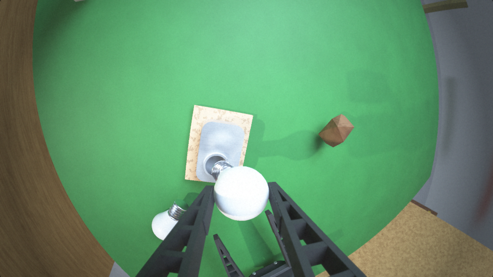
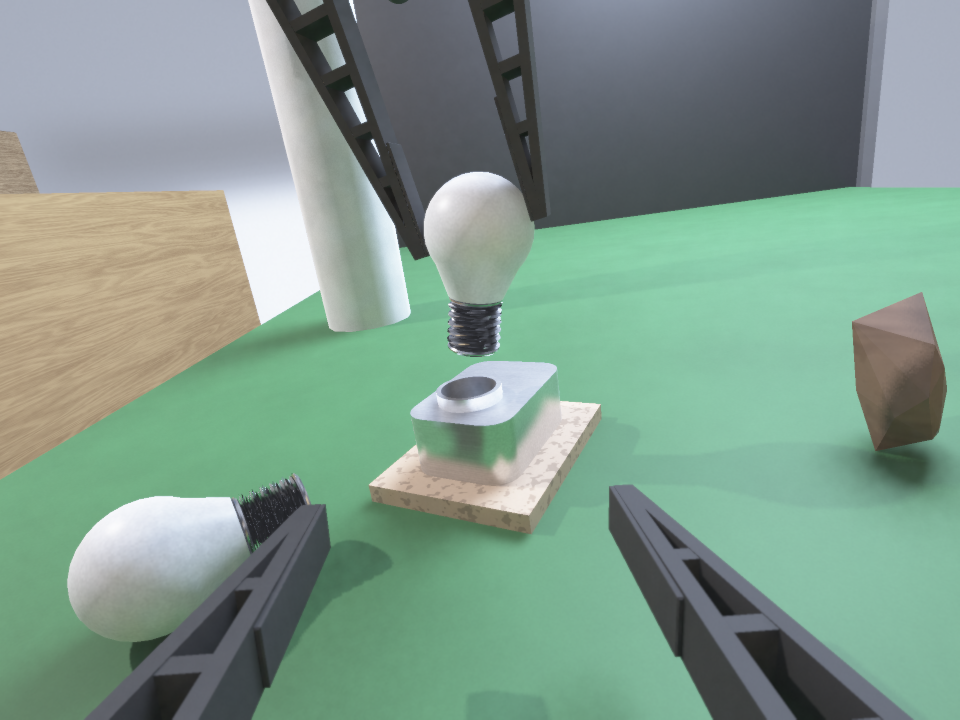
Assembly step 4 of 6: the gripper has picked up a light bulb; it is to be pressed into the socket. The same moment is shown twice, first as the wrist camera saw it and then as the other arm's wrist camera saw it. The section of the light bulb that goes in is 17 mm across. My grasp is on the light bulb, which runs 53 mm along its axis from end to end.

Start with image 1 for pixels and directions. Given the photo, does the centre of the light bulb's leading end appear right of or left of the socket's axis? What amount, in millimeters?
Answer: right, 3.3 mm
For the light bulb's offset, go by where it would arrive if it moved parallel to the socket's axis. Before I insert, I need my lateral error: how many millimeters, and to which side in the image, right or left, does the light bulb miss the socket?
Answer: 3.3 mm, right
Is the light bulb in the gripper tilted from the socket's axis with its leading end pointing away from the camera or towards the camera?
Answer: towards
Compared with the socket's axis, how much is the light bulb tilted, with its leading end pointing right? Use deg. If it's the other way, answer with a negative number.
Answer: -11
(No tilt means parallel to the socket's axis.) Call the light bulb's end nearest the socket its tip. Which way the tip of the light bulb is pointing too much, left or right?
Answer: It points too much to the left.
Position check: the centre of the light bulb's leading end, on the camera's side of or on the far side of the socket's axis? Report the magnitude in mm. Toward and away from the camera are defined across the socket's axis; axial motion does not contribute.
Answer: camera's side, 0.6 mm
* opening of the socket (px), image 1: (216, 166)
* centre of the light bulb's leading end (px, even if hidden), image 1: (221, 170)
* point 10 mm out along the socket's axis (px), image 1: (217, 170)
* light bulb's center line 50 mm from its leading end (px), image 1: (251, 205)
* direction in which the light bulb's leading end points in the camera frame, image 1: [-0.43, -0.21, 0.88]
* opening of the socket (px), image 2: (468, 386)
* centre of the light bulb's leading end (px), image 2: (473, 347)
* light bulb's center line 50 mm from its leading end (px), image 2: (481, 182)
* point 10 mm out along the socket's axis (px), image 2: (464, 358)
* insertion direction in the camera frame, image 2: [0.13, 0.94, 0.31]
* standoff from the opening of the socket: 12.9 mm
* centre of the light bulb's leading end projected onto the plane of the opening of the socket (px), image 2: (478, 385)
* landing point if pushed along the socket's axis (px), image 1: (220, 164)
